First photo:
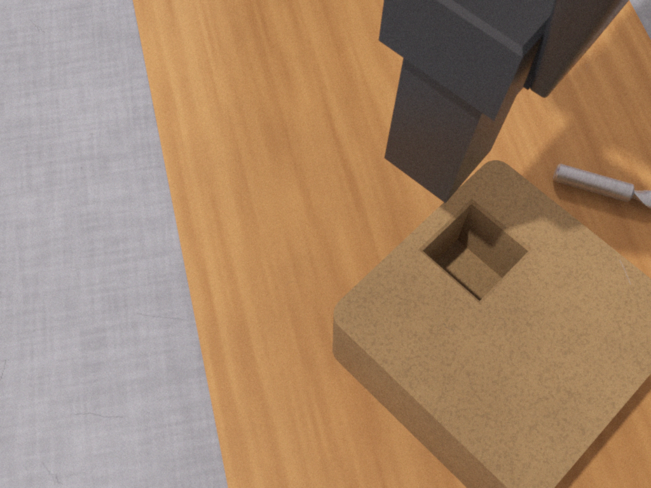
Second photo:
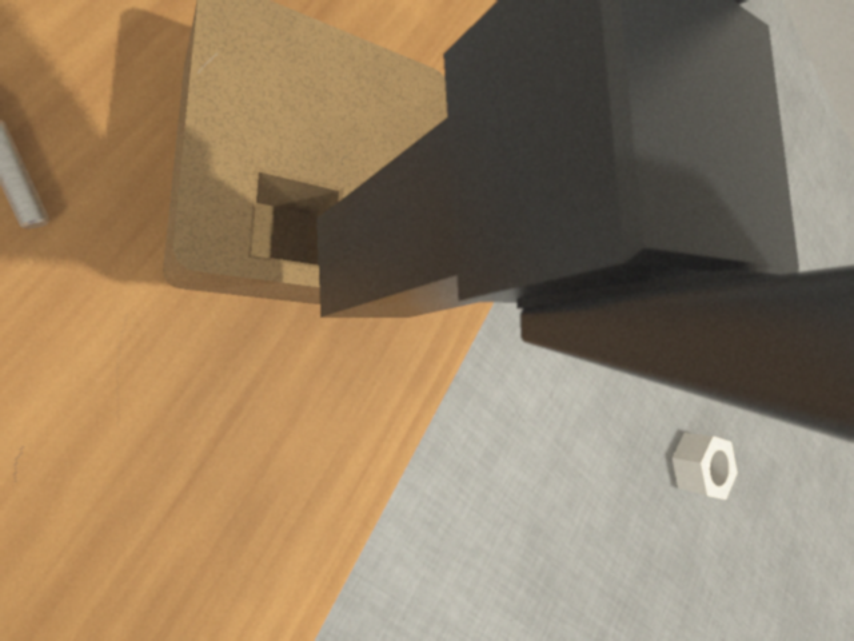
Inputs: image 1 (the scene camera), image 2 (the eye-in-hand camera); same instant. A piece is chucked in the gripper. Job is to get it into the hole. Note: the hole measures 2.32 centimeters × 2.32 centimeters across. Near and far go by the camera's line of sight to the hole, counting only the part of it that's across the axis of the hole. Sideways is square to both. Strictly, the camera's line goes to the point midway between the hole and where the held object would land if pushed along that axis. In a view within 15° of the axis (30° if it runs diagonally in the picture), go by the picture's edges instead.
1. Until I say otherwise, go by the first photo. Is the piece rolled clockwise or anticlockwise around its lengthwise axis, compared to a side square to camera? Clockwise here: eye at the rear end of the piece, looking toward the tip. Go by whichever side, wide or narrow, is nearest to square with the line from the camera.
clockwise

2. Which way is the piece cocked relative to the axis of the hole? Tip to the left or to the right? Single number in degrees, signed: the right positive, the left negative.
-2

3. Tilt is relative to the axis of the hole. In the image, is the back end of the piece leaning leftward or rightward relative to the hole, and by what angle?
Rightward, 2°

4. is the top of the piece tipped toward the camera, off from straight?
yes

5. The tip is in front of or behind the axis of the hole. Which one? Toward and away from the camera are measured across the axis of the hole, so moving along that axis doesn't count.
behind

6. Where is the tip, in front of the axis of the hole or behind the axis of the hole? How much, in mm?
4 mm behind

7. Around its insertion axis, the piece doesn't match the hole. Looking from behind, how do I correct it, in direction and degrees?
Clockwise by 5°

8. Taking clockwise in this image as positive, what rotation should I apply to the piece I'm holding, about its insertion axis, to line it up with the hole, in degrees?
+5°
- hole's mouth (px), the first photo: (476, 249)
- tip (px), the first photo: (437, 154)
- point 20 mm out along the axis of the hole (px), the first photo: (489, 221)
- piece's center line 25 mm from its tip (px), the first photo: (454, 104)
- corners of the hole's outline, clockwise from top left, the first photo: (422, 249), (472, 202), (529, 250), (480, 299)
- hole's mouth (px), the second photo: (298, 220)
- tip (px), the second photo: (364, 270)
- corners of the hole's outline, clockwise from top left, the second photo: (259, 170), (340, 189), (335, 267), (252, 254)
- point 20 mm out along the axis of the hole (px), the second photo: (322, 201)
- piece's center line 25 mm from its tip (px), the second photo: (427, 242)
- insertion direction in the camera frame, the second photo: [-0.52, 0.06, 0.85]
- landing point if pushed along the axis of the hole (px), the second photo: (307, 290)
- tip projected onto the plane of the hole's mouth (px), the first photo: (420, 217)
